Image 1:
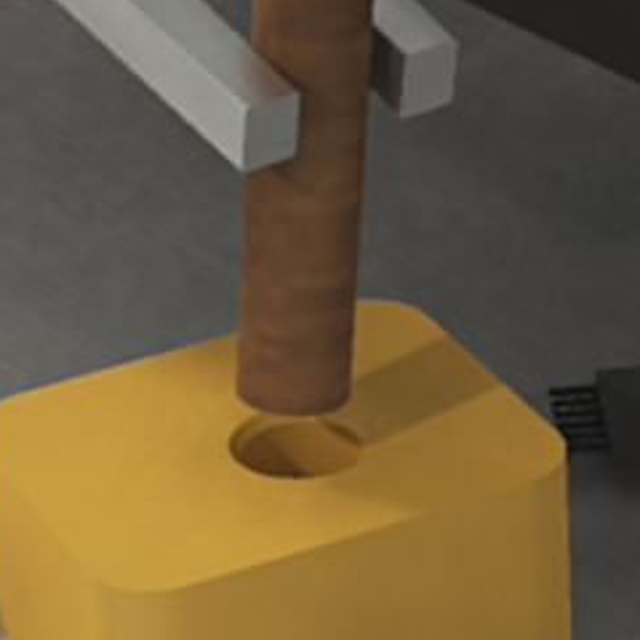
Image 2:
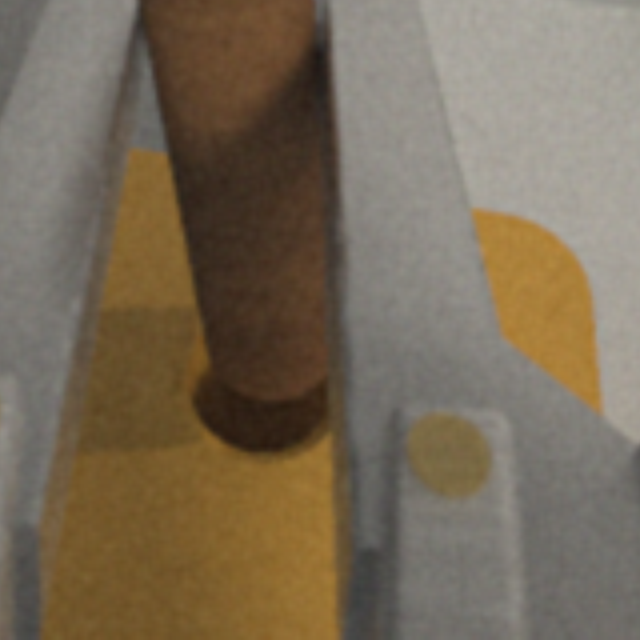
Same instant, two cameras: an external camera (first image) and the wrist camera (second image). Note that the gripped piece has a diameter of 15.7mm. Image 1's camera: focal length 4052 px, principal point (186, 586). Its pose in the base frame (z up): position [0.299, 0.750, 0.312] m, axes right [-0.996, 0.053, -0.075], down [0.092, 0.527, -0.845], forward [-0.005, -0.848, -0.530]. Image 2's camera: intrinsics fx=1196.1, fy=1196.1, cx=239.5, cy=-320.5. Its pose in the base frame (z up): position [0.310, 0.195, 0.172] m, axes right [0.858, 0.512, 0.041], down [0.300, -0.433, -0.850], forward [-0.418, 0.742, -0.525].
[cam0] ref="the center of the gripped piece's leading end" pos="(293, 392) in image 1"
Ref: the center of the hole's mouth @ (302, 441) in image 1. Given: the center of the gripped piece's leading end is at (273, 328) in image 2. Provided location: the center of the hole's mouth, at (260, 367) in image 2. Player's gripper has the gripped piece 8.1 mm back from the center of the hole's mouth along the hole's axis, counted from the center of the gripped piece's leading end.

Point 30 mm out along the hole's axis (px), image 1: (289, 247)
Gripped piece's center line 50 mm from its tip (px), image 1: (311, 46)
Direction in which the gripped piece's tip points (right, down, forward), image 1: [-0.04, 0.88, 0.47]
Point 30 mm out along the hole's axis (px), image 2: (275, 208)
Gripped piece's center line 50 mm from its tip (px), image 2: (229, 19)
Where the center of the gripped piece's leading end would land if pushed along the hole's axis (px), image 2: (269, 367)
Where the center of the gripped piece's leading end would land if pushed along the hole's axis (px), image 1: (296, 443)
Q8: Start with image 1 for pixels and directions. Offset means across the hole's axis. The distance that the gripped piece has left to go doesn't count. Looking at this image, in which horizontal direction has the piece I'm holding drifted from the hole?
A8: To the left.
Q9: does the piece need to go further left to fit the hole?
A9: no
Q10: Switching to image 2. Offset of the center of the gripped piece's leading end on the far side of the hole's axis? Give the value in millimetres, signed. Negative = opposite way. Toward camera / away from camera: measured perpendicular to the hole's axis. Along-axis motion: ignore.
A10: 0.1
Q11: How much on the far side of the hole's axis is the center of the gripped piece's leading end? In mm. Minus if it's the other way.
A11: 0.1
